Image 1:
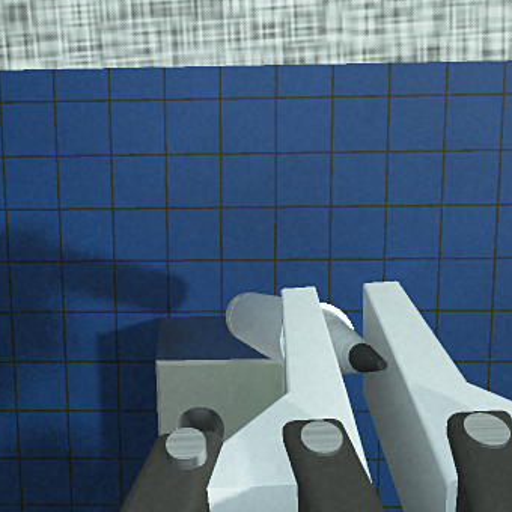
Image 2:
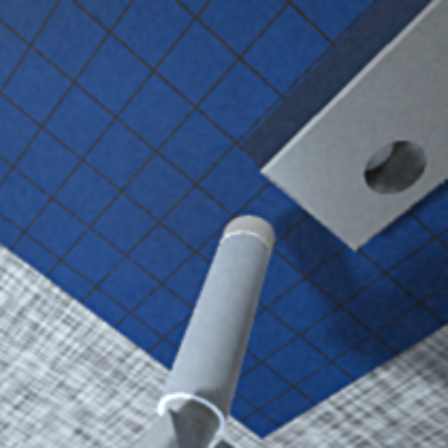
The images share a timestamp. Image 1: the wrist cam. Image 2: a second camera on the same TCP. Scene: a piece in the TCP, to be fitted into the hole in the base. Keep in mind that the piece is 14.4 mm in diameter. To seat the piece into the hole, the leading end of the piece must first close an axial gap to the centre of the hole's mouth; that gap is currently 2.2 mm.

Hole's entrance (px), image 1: (200, 429)
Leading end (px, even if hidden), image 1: (249, 316)
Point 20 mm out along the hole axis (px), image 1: (201, 470)
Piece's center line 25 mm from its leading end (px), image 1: (266, 323)
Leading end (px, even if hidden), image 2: (249, 234)
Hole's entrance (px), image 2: (394, 168)
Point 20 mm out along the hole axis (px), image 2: (426, 191)
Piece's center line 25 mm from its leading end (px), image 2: (233, 283)
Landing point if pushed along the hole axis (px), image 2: (248, 231)
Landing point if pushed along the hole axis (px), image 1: (248, 314)
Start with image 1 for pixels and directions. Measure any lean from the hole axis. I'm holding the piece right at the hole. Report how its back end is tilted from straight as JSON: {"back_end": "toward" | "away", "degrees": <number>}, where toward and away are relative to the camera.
{"back_end": "toward", "degrees": 18}
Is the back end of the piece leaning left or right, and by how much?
Right, 7°
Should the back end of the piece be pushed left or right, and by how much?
Left, 7°
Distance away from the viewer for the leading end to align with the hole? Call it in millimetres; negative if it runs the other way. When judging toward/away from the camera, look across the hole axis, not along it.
35.8
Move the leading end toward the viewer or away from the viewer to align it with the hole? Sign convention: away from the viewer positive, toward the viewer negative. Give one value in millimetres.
35.8
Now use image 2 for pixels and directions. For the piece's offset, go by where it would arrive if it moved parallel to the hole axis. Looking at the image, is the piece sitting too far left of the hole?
Yes
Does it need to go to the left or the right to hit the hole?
right
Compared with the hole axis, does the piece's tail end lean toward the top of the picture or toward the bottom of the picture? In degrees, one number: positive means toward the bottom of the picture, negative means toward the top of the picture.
12
